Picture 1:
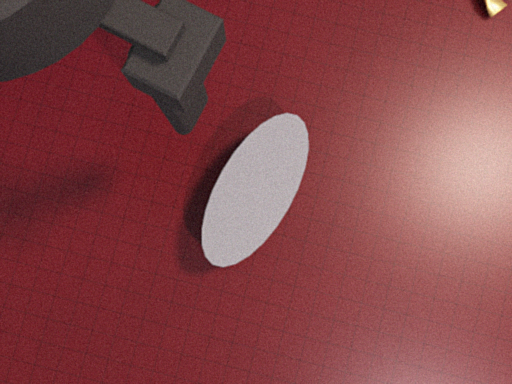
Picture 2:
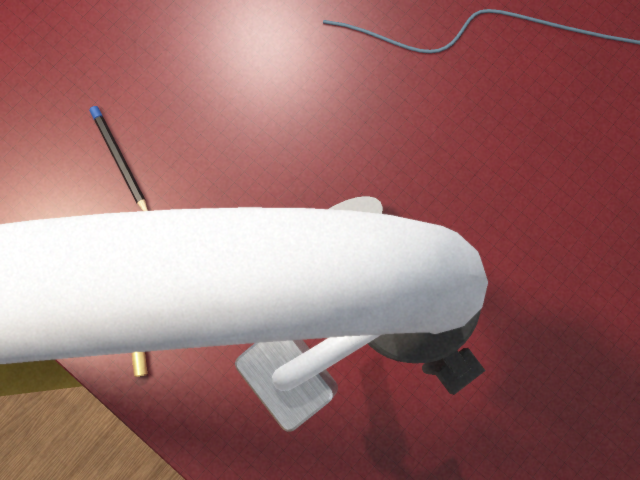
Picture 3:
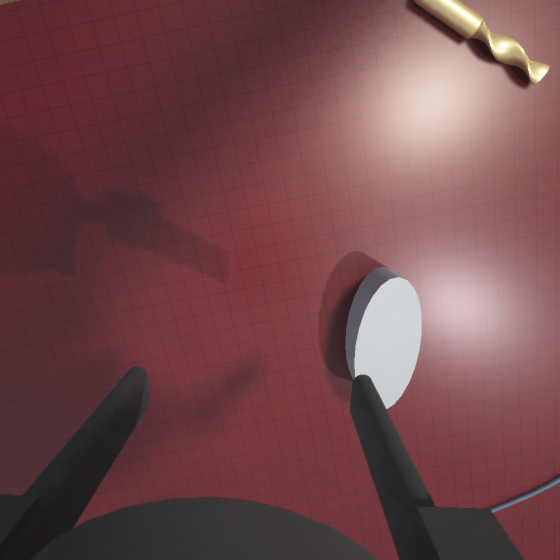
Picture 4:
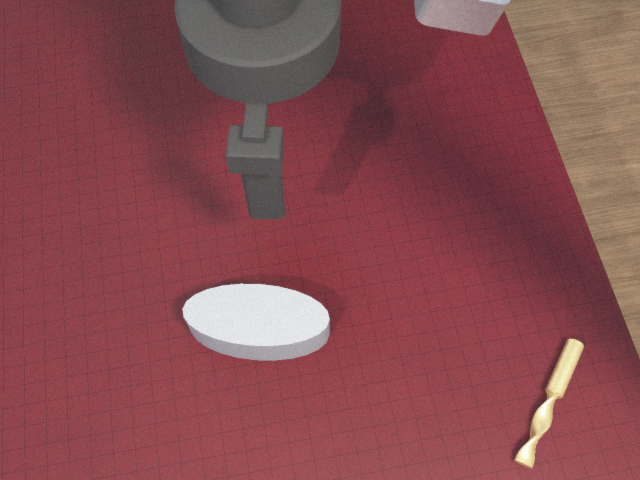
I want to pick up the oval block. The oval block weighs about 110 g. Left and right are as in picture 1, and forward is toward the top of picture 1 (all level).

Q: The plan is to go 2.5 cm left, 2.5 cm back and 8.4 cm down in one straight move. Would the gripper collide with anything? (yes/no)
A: no
